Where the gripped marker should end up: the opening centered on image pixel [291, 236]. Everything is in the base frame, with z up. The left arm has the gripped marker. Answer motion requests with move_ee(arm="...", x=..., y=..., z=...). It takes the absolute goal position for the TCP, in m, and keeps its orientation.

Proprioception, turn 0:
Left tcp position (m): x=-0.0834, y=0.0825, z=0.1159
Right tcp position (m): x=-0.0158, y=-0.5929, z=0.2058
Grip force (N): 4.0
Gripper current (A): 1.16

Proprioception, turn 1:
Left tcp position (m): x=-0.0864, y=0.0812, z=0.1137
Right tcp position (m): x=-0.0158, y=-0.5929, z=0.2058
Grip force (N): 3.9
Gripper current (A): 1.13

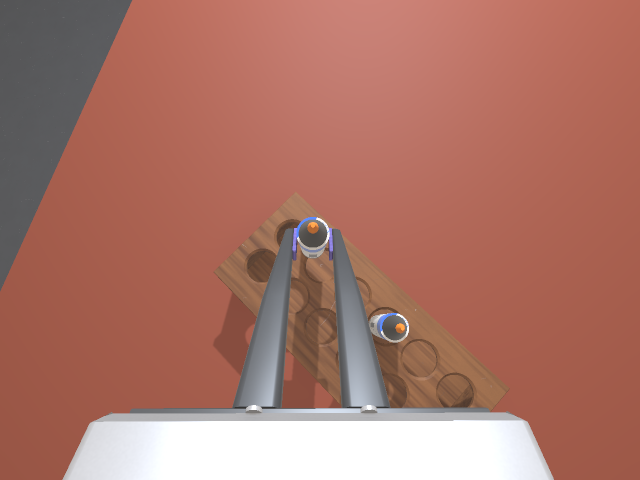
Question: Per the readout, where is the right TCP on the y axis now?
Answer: -0.5929
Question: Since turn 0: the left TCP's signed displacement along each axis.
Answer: x=-0.0030, y=-0.0013, z=-0.0022
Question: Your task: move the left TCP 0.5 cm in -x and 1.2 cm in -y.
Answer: move_ee(arm="left", x=-0.0914, y=0.0692, z=0.1137)
